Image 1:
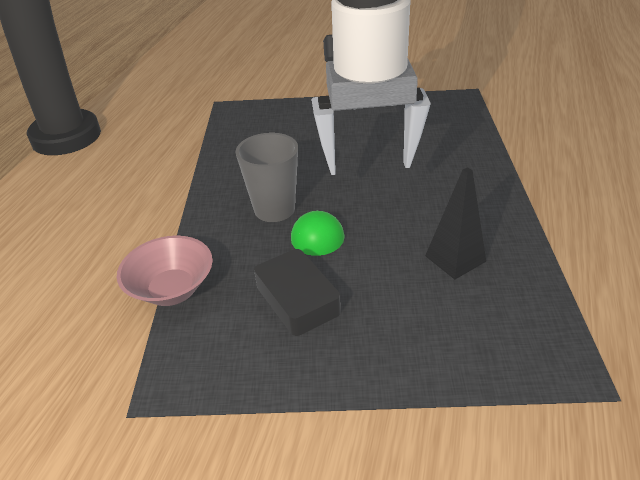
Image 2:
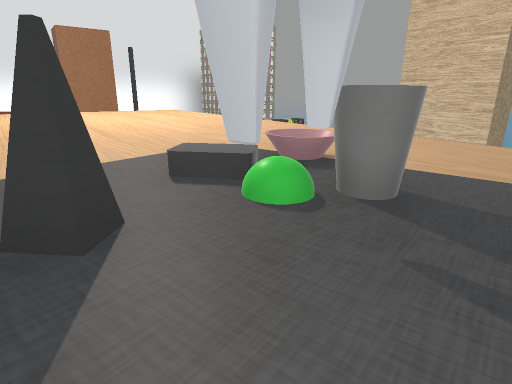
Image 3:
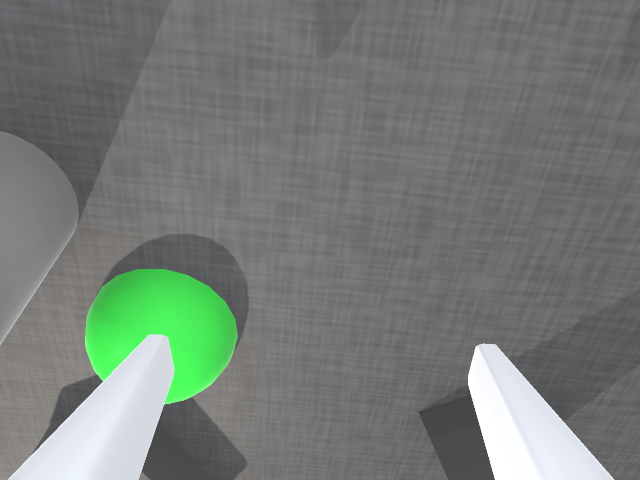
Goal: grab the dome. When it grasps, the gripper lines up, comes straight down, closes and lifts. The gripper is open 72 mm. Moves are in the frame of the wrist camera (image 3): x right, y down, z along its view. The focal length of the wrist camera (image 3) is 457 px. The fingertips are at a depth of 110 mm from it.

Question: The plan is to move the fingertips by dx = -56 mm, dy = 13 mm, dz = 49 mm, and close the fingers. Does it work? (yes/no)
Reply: no
